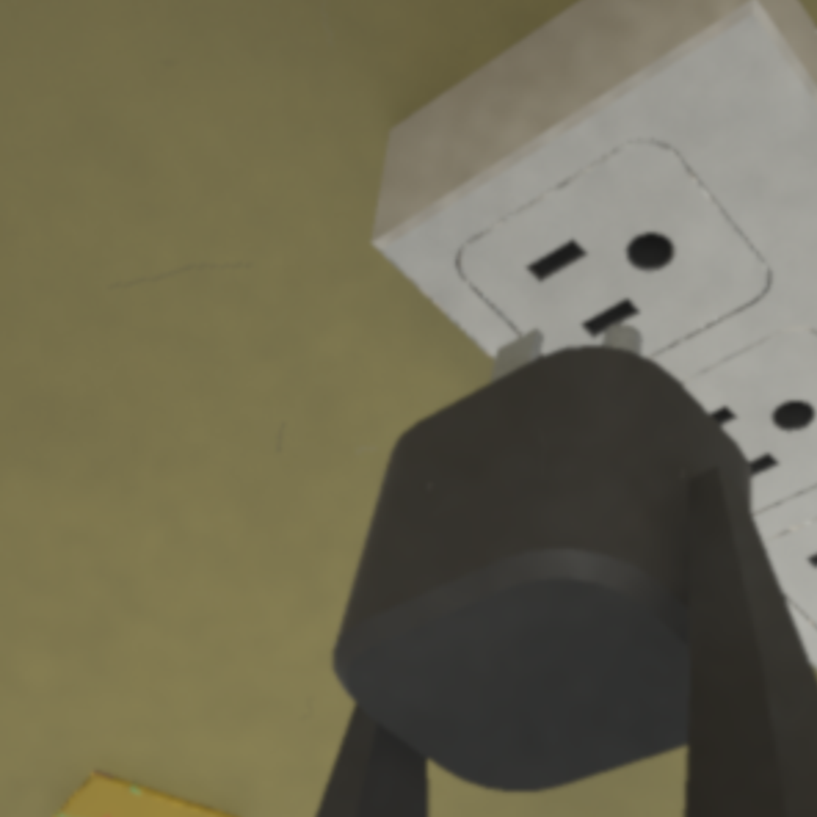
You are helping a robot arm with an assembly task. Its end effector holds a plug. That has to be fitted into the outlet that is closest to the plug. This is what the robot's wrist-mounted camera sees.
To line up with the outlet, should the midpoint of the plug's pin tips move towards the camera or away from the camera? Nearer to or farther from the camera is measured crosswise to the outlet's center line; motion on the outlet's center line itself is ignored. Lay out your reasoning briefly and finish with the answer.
Tip at (585, 355), outlet at (614, 272)
Gap along the axis ≈ 19.5 mm
Pushed straight in, it lands at (582, 258)
Its miss has a component of 15.2 px towards the camera
Scale that way ≈ 5.81 px/mm
Offset = 15.2 / 5.81 = 2.6 mm
Final answer: away
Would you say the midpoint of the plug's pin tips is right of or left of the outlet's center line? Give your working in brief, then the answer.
Tip at (585, 355), outlet at (614, 272)
Gap along the axis ≈ 19.5 mm
Pushed straight in, it lands at (582, 258)
Its miss has a component of 31.7 px left
Scale that way ≈ 7.4 px/mm
Offset = 31.7 / 7.4 = 4.3 mm
Final answer: left
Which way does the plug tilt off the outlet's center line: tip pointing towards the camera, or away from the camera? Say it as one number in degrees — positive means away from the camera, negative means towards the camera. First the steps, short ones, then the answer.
If it were straight, the plug would be seen about 42° from end-on
It's seen about 42° from end-on
Its back end leans 42 - 42 = 0°
Final answer: 0
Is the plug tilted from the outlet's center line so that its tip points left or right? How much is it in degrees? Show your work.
Tip at (585, 355)
30 mm back along its center line: (558, 541)
If it were straight, that would be at (591, 545)
The difference has a component of 32.9 px left
At about 9.39 px/mm, that's 32.9 / 9.39 = 3.5 mm
Its back end leans asin(3.5 / 30) = 7° that way, so its tip points right
Final answer: right, 7 degrees
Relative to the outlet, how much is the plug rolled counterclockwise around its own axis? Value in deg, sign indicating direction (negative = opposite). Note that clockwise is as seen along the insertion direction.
2
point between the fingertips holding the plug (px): (547, 566)
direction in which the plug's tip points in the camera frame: [0.12, -0.66, 0.74]
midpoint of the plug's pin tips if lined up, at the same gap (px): (620, 369)
